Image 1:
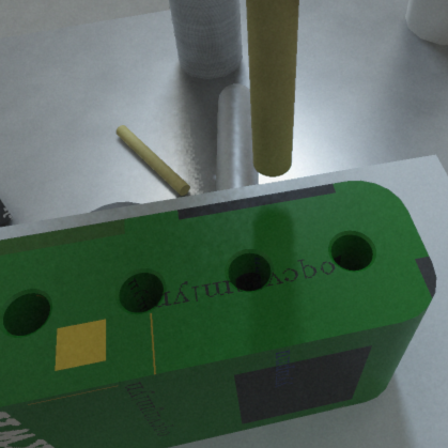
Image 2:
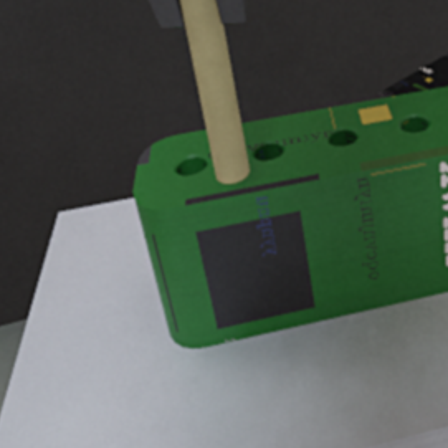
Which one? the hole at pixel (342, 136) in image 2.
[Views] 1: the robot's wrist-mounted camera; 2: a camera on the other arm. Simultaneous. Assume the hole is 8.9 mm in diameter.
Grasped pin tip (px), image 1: (272, 162)
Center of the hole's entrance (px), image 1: (140, 290)
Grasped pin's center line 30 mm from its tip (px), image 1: (272, 51)
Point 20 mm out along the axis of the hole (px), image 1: (118, 236)
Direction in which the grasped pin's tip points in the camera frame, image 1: [0.00, 0.64, 0.77]
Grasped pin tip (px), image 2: (233, 173)
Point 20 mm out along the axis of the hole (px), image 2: (335, 78)
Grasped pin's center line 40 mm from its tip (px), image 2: (207, 38)
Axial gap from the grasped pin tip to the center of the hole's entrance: 9 mm
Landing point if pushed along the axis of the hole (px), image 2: (238, 199)
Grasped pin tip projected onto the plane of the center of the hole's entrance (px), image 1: (272, 187)

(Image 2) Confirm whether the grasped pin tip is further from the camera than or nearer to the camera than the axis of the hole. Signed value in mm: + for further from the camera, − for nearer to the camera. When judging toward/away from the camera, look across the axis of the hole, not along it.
-20

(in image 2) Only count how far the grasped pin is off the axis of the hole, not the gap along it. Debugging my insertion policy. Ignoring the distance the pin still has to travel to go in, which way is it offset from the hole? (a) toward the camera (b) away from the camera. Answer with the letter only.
a
